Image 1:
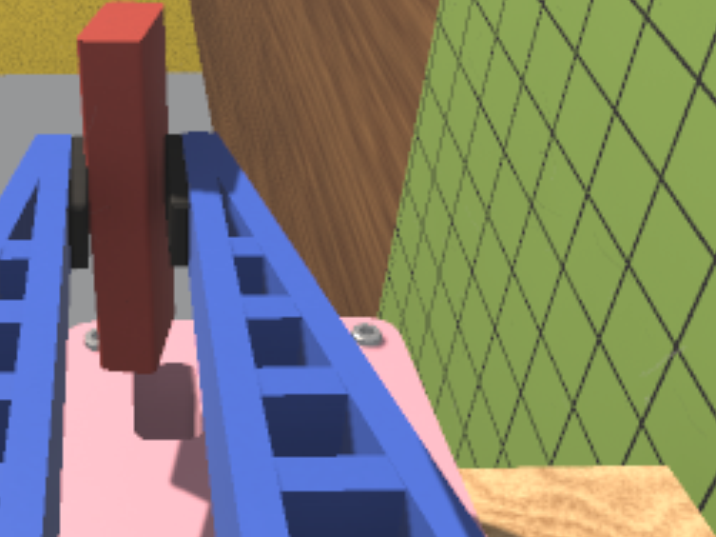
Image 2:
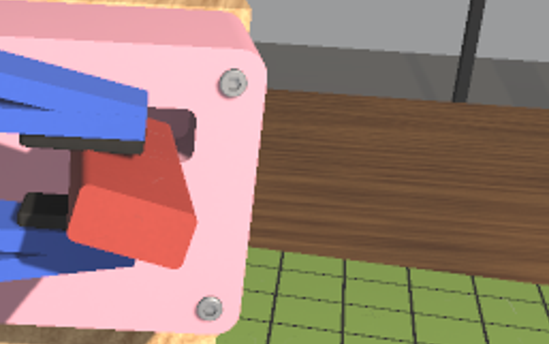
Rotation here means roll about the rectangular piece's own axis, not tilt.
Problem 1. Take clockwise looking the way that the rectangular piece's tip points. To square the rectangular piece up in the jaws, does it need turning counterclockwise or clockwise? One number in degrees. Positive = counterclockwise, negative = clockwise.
14
